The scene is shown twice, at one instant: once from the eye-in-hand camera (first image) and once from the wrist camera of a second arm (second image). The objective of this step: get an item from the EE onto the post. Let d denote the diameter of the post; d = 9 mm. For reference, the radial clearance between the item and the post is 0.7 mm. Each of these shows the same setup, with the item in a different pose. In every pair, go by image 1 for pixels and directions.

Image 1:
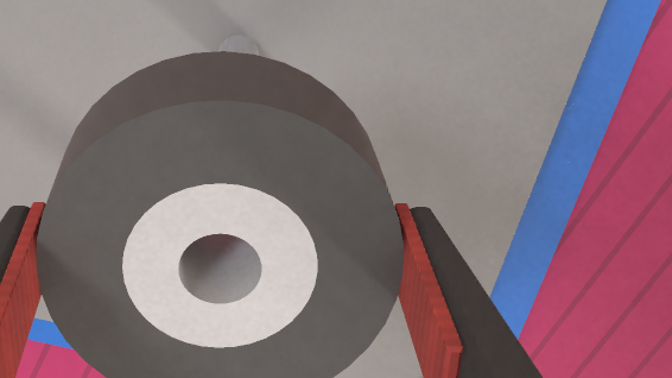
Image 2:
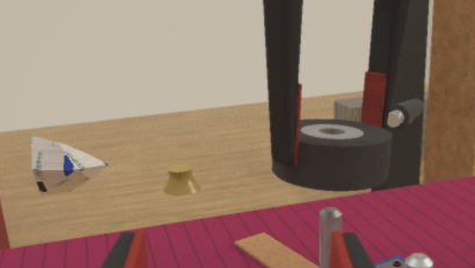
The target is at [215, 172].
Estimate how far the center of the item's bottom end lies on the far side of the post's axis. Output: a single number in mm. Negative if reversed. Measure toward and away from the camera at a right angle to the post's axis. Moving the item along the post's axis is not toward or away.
-2.8

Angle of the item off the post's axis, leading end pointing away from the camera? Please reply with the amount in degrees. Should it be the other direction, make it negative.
-1
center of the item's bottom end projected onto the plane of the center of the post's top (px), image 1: [227, 158]
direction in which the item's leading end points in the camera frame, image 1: [0.00, -0.43, 0.91]

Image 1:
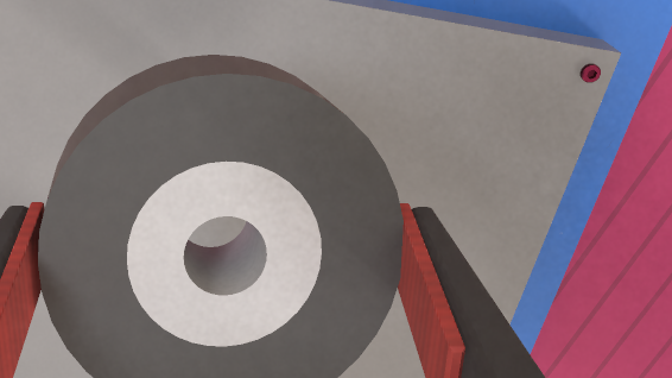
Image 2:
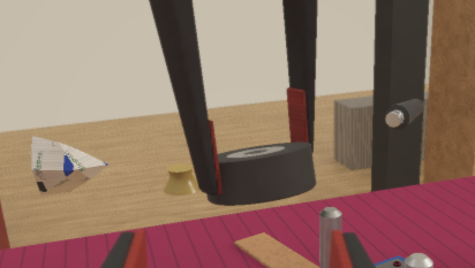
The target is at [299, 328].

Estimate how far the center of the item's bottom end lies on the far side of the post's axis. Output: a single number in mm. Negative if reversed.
-27.0

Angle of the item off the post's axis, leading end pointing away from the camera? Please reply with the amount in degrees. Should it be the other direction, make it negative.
+11
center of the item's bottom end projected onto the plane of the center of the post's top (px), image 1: [210, 196]
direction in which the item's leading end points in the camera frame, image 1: [-0.11, -0.23, 0.97]

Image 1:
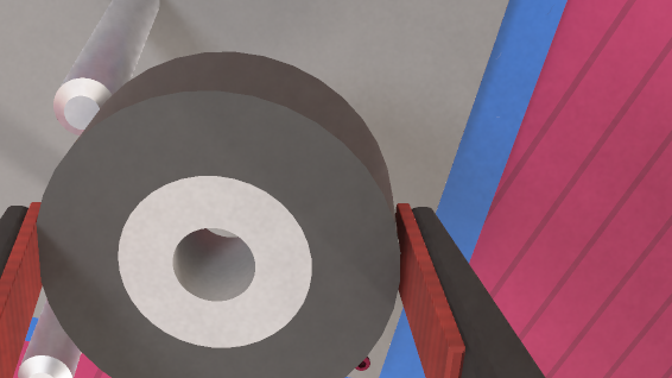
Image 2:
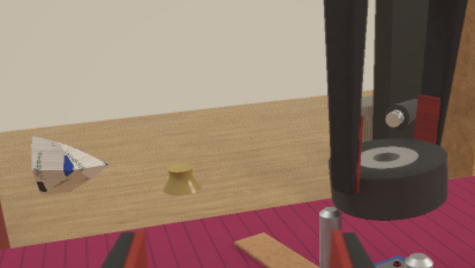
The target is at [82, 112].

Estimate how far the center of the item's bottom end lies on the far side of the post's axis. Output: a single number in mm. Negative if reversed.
+6.9

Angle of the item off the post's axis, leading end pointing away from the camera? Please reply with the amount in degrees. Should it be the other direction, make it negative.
+1
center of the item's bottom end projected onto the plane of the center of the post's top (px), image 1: [230, 195]
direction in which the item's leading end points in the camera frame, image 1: [0.12, -0.36, 0.92]

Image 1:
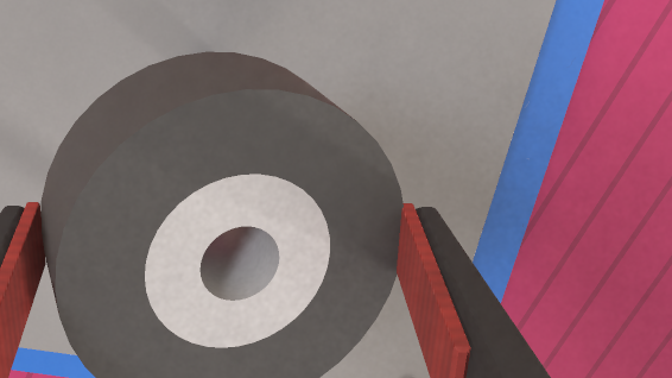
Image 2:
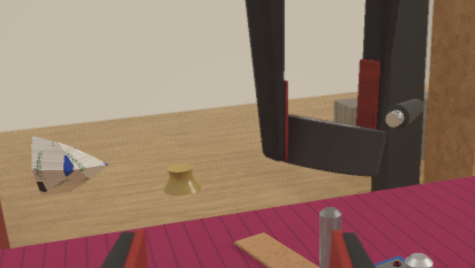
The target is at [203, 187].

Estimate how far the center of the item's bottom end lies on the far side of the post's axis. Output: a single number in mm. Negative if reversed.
-5.8

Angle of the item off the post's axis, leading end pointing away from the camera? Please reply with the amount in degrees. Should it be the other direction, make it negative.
+2
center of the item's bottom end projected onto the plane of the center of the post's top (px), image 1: [205, 155]
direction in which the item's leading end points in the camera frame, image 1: [-0.30, -0.35, 0.89]
